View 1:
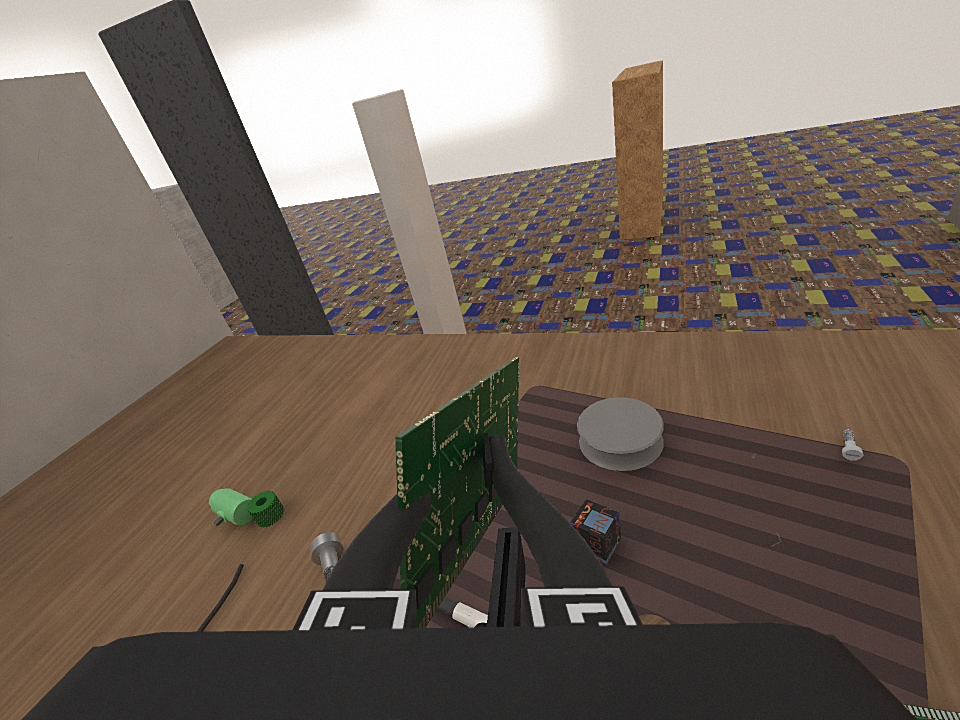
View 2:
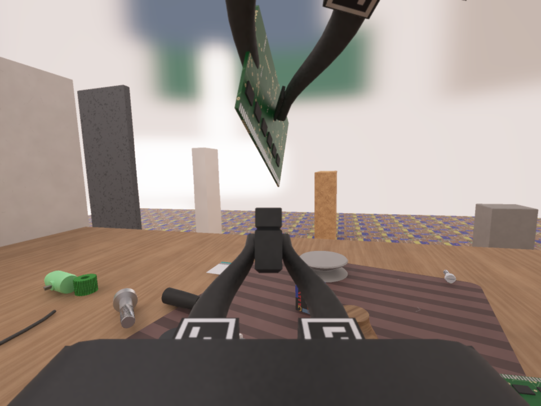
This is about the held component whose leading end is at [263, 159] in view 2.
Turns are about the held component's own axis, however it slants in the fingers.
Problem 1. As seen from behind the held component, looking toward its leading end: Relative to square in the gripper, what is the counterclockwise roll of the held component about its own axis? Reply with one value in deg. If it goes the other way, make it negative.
-21

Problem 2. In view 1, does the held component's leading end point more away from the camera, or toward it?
Away

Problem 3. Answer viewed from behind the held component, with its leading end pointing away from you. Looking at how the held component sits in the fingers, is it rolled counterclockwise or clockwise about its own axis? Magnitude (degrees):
Clockwise, 21°

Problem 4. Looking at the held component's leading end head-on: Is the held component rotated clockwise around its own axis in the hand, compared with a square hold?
No

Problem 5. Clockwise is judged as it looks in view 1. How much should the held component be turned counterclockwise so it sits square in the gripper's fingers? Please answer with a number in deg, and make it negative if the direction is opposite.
21
